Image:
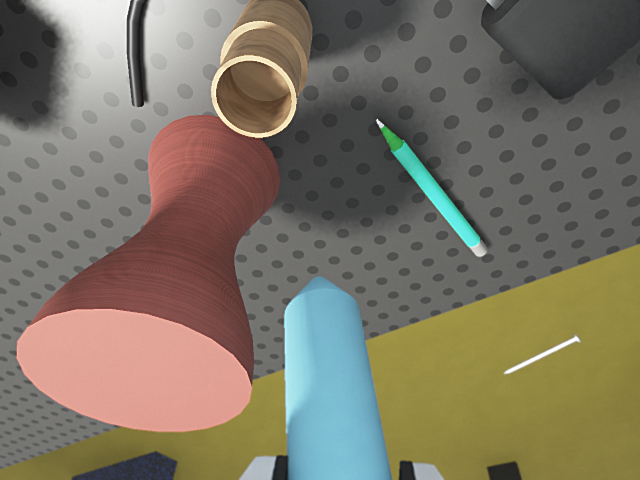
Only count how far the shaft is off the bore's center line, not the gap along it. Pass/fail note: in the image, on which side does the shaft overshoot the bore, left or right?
Right
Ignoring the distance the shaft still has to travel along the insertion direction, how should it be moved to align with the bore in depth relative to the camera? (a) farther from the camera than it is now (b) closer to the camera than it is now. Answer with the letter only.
b
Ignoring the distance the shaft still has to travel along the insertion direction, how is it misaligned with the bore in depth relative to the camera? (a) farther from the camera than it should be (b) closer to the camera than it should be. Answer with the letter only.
a
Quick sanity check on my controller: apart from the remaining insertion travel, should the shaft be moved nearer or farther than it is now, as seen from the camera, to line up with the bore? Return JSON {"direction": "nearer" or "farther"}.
{"direction": "nearer"}
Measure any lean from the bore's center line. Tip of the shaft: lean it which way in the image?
Right
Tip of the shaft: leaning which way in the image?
Left
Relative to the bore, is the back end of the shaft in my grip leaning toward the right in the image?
Yes
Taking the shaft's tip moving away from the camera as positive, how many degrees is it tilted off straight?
3°
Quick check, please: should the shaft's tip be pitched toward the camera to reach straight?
Yes
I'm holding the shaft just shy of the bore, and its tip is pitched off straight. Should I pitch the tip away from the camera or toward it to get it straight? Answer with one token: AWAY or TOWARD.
TOWARD
